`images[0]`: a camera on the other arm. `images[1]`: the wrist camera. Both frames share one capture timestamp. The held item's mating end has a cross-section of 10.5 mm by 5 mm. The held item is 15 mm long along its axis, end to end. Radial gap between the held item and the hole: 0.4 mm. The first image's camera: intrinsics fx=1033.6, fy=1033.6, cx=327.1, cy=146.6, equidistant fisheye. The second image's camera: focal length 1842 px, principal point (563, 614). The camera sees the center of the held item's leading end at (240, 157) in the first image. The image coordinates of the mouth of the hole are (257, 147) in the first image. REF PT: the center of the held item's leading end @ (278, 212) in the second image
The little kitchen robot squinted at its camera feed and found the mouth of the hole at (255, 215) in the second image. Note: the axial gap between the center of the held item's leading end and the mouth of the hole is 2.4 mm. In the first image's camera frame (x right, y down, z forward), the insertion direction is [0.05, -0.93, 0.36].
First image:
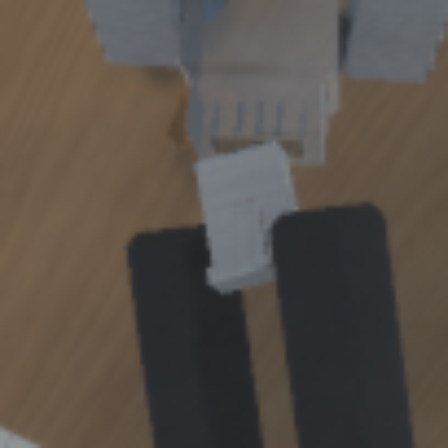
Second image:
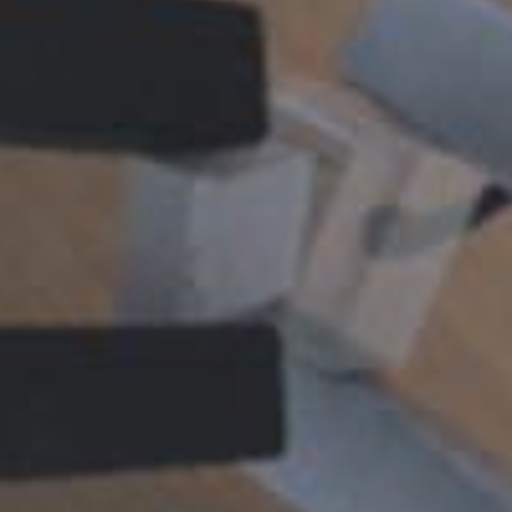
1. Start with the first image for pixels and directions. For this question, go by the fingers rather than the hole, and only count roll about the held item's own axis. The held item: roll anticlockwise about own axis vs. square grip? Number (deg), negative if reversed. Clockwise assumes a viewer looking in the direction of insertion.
-22
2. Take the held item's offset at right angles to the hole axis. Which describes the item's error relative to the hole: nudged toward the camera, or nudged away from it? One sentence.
It's nudged toward the camera.
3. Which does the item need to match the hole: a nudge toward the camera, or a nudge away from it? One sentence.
It needs a nudge away from the camera.
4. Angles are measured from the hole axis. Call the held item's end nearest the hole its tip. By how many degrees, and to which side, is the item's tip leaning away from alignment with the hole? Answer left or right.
15 degrees, left
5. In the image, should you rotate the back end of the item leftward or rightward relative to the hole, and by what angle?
Leftward, 15°
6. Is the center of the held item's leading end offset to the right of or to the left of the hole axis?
Left
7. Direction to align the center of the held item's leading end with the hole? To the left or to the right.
Right
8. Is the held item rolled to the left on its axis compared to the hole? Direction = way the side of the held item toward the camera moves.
Yes
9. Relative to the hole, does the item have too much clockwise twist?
No.
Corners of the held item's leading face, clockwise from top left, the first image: (194, 161), (277, 139), (286, 152), (206, 174)
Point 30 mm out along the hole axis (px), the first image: (239, 386)
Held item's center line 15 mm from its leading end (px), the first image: (263, 273)
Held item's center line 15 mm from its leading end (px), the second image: (156, 250)
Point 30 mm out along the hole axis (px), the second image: (17, 185)
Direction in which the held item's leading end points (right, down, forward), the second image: [0.43, -0.36, 0.83]
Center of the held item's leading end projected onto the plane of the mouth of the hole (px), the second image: (293, 214)
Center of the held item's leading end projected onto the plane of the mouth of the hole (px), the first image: (242, 138)
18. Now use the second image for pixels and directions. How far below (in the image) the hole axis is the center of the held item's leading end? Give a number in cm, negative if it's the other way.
-0.05
